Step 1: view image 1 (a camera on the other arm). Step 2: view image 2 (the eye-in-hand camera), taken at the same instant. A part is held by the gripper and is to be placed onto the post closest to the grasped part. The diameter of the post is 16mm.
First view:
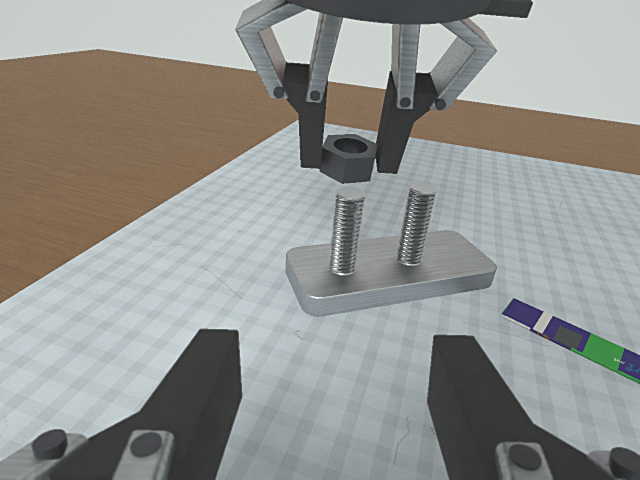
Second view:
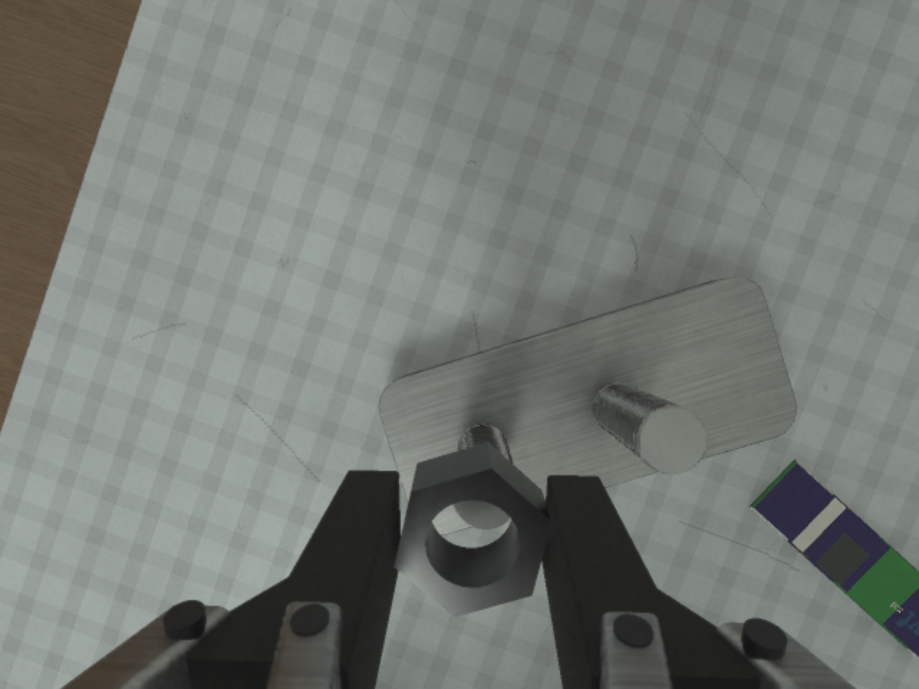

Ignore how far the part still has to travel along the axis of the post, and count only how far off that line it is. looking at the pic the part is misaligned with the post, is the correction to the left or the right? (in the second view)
to the right
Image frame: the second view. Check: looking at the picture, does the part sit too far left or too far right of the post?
Too far left
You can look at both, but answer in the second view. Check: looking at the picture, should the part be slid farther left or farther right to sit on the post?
Farther right
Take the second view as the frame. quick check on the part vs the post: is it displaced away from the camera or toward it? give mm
toward the camera, 1.2 mm
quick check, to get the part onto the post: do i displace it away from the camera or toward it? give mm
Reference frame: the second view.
away from the camera, 1.2 mm
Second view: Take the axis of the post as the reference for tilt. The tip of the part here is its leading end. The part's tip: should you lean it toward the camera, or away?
away
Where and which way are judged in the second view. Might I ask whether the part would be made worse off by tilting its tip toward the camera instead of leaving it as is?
Yes
